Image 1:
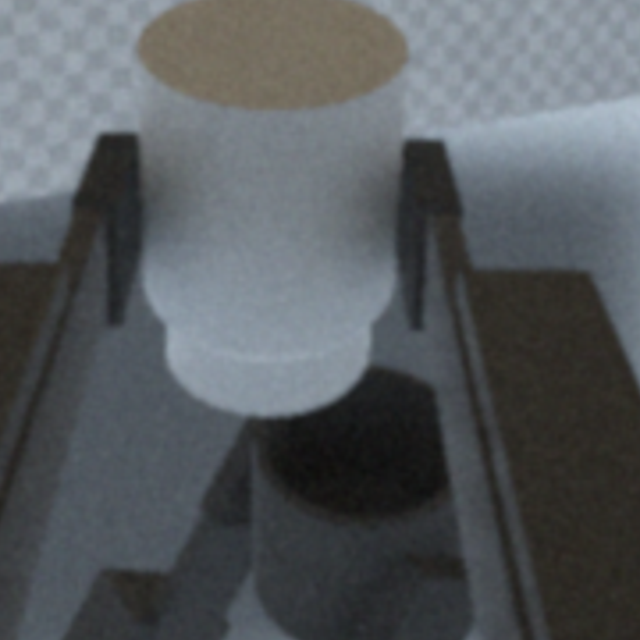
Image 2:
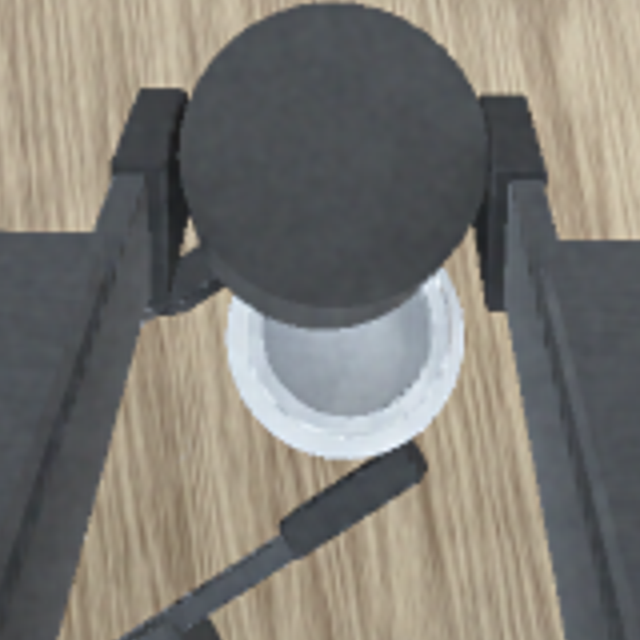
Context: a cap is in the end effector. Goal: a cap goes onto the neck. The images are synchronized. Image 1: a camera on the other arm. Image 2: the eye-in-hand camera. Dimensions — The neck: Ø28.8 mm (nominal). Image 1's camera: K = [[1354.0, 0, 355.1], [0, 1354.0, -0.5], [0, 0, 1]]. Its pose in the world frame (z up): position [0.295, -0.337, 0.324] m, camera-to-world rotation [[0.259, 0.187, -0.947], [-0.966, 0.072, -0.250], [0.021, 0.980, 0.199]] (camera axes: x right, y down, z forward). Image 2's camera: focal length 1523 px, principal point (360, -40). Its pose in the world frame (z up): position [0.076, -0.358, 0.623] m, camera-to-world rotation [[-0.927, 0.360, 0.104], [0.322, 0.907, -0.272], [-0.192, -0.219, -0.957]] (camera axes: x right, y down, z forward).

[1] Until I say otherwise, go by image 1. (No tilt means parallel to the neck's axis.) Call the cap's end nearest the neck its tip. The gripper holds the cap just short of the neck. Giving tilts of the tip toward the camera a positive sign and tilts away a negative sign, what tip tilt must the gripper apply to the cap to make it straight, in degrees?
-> -2°

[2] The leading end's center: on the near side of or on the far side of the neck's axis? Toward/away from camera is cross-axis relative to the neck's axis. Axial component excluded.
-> far side
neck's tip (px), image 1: (268, 348)
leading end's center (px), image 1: (364, 439)
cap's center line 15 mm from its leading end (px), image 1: (359, 509)
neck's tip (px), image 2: (347, 327)
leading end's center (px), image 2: (324, 192)
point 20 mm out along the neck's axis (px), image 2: (352, 316)
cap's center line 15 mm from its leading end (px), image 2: (329, 171)
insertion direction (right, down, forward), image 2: [-0.03, 0.30, 0.95]
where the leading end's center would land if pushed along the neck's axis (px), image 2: (322, 216)
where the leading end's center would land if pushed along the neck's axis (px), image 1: (370, 327)
